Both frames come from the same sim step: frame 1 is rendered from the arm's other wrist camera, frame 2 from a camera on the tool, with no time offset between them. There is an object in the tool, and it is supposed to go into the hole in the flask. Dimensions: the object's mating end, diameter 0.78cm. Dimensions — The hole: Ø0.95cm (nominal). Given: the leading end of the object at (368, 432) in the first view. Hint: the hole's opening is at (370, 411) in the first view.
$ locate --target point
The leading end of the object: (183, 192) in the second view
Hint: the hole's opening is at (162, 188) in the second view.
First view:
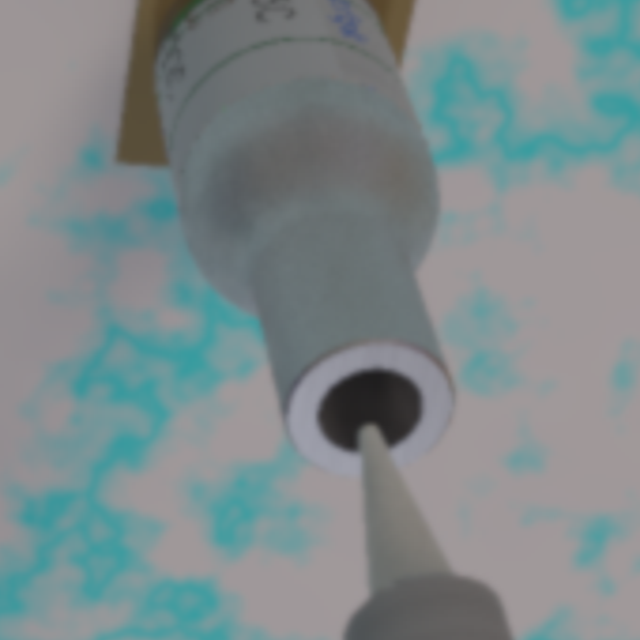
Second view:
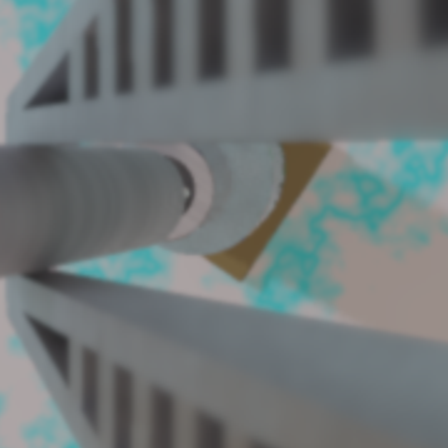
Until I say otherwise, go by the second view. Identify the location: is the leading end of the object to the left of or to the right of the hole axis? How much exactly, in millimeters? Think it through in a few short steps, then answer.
Tip at (183, 192), hole at (162, 188)
Gap along the axis ≈ 7.4 mm
Pushed straight in, it lands at (190, 189)
Its miss has a component of 28.4 px to the right
Scale that way ≈ 7.01 px/mm
Offset = 28.4 / 7.01 = 4.1 mm
Answer: 4.1 mm right
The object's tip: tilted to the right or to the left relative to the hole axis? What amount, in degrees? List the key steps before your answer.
Tip at (183, 192)
50 mm back along its center line: (46, 206)
If it were straight, that would be at (112, 224)
The difference has a component of 67.6 px to the left
At about 9.67 px/mm, that's 67.6 / 9.67 = 7.0 mm
Its tail end leans asin(7.0 / 50) = 8° that way, so its tip points to the right
Answer: 8° right
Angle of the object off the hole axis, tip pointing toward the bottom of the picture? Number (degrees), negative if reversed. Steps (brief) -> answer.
Tip at (183, 192)
50 mm back along its center line: (46, 206)
If it were straight, that would be at (112, 224)
The difference has a component of 16.3 px toward the top of the picture
At about 9.92 px/mm, that's 16.3 / 9.92 = 1.6 mm
Its tail end leans asin(1.6 / 50) = 2° that way, so its tip points toward the bottom of the picture
Answer: 2
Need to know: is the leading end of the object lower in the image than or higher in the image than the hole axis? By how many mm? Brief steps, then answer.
Tip at (183, 192), hole at (162, 188)
Gap along the axis ≈ 7.4 mm
Pushed straight in, it lands at (190, 189)
Its miss has a component of 0.3 px toward the bottom of the picture
Scale that way ≈ 7.12 px/mm
Offset = 0.3 / 7.12 = 0.0 mm
Answer: 0.0 mm
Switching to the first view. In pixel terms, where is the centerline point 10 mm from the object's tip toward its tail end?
(393, 522)
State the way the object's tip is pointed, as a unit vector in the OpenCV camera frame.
[-0.25, -0.58, 0.77]
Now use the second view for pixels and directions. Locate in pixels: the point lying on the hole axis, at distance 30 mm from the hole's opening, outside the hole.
(123, 204)
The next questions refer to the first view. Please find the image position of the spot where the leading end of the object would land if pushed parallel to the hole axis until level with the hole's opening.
(353, 378)
